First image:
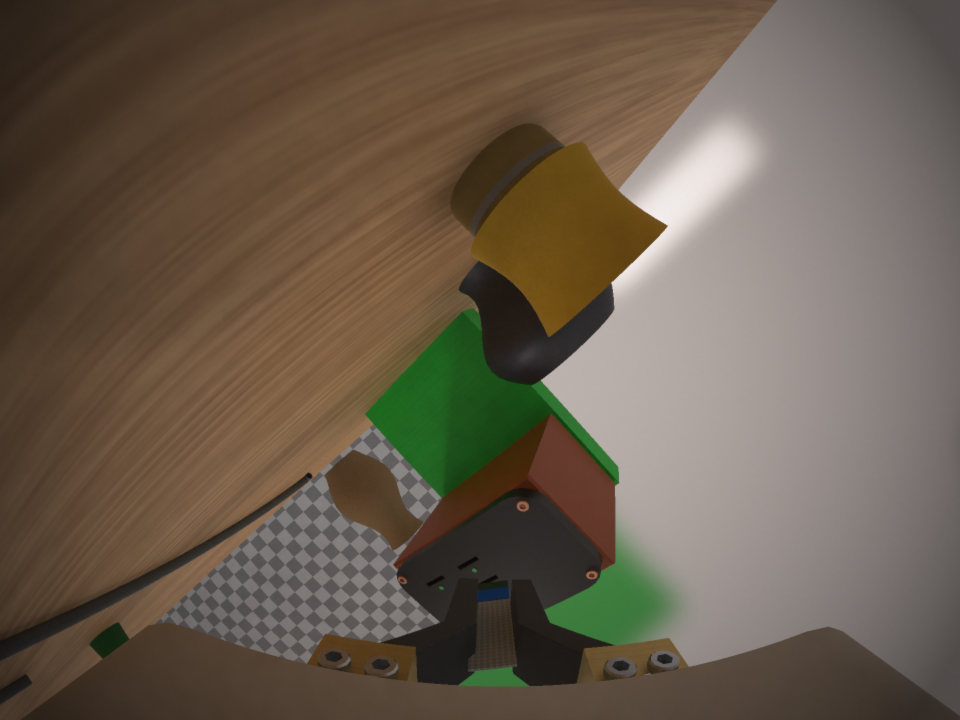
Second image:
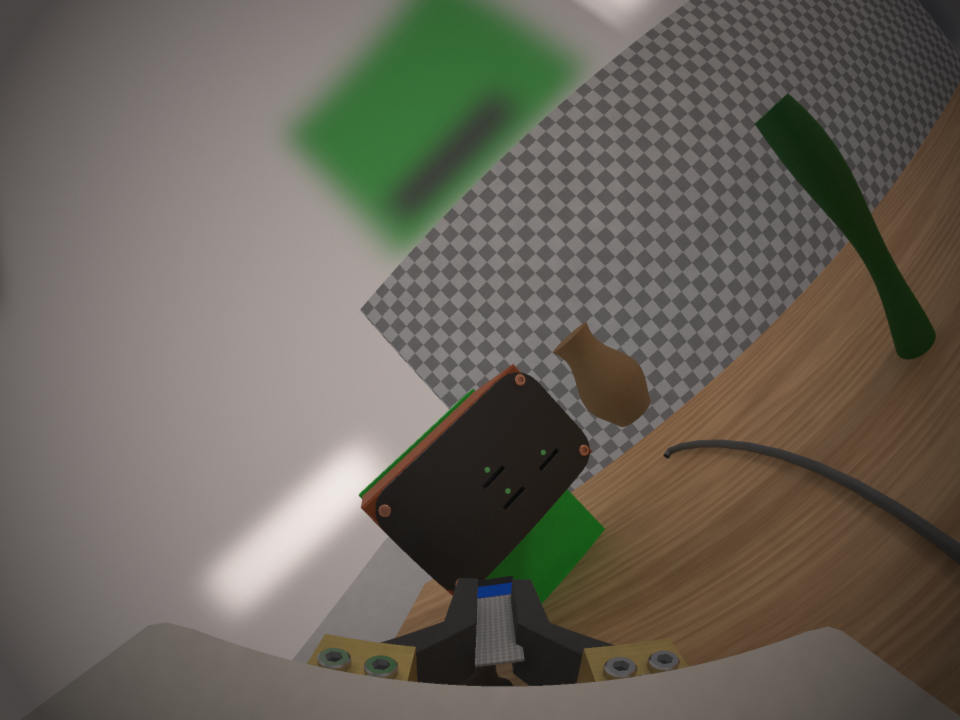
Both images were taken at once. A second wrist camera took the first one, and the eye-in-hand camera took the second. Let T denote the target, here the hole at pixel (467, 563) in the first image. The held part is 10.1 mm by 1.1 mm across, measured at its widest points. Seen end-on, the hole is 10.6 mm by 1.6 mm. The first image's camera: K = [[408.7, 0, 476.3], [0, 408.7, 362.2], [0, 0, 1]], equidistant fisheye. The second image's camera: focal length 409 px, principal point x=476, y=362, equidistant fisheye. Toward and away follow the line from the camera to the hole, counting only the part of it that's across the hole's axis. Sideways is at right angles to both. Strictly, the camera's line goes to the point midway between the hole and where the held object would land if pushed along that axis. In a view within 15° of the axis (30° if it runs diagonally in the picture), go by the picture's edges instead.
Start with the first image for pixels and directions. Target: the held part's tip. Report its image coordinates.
x=490, y=583

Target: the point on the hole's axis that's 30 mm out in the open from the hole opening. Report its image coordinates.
x=439, y=617

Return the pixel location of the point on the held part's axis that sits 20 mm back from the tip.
x=491, y=622

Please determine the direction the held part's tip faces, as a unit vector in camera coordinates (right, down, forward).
[0.02, 0.02, 1.00]

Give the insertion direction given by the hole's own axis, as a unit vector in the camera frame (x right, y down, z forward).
[0.29, -0.22, 0.93]

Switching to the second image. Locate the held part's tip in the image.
x=495, y=579

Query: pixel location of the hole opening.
x=514, y=498

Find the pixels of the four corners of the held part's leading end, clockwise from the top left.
x=477, y=580, x=512, y=575, x=513, y=578, x=478, y=583

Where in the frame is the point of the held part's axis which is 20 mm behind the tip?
x=497, y=617

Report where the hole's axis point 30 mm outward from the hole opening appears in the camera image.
x=549, y=503

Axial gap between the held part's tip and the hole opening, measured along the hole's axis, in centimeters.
3.1 cm

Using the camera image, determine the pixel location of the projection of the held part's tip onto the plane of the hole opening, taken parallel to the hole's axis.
x=469, y=558

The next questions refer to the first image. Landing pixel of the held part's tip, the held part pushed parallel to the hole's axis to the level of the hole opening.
x=513, y=525

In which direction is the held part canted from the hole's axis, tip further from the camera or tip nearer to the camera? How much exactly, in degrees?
18.6° further

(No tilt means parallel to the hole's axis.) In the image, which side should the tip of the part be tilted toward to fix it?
Right

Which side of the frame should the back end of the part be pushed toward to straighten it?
Left

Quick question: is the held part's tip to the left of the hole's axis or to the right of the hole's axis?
right

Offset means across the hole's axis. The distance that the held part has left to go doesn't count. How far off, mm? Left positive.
-10 mm

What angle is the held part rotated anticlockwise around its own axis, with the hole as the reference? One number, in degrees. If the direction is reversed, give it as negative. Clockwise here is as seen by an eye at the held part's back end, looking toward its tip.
-34.0

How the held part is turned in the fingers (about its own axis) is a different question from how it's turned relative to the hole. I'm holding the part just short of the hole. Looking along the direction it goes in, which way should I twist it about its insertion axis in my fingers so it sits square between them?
Clockwise

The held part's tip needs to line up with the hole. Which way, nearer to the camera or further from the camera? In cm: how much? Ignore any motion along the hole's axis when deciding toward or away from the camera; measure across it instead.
2.6 cm further

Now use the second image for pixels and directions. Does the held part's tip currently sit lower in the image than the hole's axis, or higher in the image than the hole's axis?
lower

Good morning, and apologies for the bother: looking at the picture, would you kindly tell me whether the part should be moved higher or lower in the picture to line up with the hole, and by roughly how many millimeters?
Higher, by 27 mm
